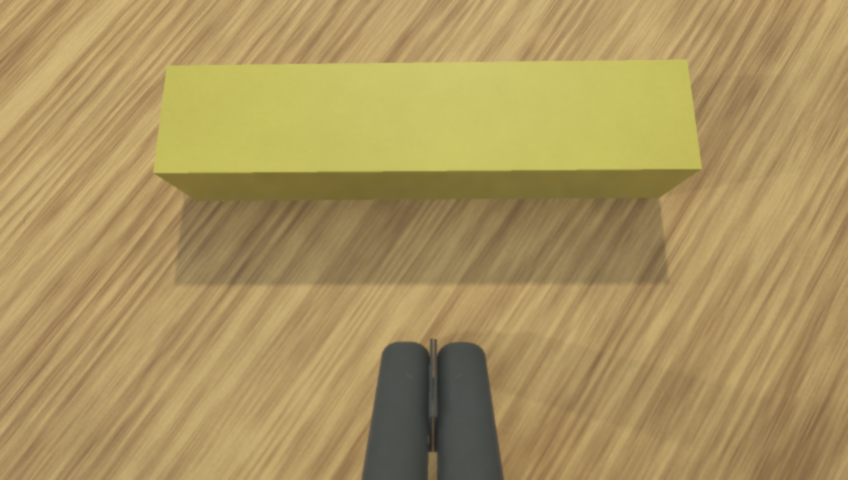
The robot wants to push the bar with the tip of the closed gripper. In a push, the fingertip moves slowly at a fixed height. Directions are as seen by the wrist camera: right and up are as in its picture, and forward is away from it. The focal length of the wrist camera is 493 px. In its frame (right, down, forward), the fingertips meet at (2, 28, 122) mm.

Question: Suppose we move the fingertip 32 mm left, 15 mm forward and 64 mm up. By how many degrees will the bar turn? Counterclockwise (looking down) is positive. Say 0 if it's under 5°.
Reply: -23

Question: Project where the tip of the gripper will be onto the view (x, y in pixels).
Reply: (318, 113)

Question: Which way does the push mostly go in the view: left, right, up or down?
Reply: up

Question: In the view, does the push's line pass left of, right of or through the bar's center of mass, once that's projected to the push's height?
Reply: Left of it
